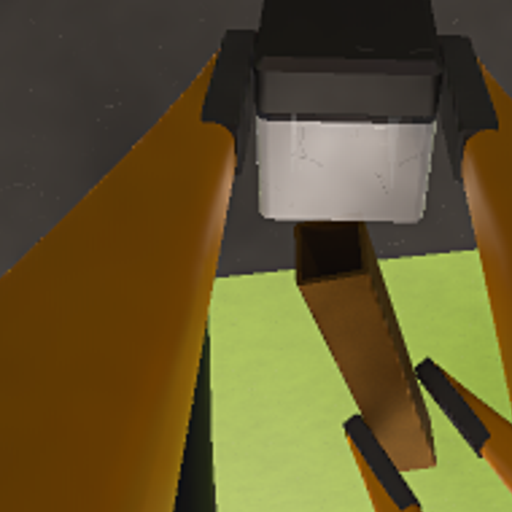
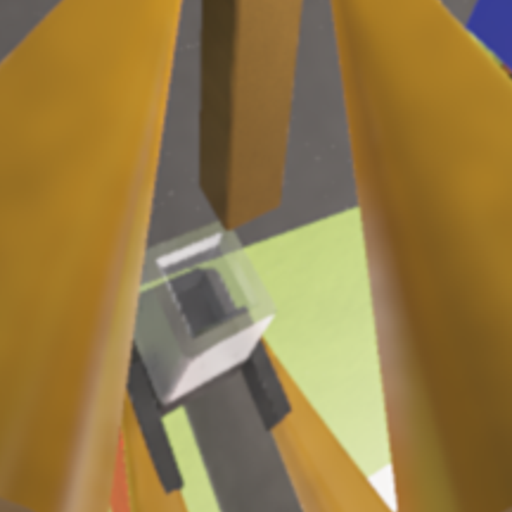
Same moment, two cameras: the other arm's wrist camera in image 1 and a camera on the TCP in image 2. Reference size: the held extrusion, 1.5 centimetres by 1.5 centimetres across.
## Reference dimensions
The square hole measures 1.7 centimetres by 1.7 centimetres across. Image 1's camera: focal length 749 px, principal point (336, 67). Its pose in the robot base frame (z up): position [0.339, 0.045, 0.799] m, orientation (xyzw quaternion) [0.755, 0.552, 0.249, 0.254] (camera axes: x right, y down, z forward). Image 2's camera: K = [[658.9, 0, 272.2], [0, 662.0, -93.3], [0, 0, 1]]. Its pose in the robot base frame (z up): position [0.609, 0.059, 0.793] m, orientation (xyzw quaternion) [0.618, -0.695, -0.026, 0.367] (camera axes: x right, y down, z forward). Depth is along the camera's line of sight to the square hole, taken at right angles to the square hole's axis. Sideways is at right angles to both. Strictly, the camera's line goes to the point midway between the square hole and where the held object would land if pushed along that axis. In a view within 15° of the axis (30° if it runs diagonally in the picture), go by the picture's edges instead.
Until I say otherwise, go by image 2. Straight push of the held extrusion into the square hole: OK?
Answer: Not yet. Swing the held extrusion's back end 14.9° right and 6.5° away from the camera, pivoting on its tip. Twist it 3.3° counterclockwise, as seen from its back end. Move the held extrusion 3 mm right and 4 mm toward the camera. Then push it straight in.
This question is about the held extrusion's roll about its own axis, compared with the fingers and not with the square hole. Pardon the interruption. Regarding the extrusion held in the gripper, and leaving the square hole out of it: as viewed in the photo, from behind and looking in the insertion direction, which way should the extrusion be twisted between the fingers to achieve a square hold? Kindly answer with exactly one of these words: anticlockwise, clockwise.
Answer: clockwise
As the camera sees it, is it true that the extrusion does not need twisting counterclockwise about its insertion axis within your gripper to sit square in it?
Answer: Yes
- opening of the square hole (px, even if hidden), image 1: (341, 163)
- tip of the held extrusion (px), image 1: (330, 247)
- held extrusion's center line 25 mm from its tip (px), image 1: (353, 305)
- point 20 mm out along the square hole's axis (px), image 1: (338, 238)
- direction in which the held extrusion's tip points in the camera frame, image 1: [-0.21, -0.70, -0.69]
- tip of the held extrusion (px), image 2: (239, 193)
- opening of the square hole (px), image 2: (208, 282)
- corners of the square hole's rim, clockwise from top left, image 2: (164, 263), (219, 240), (252, 300), (194, 329)
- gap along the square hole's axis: 28 mm
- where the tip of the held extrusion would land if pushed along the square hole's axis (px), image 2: (204, 262)
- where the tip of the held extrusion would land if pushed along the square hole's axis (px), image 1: (333, 145)
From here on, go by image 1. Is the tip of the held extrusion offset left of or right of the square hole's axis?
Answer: left
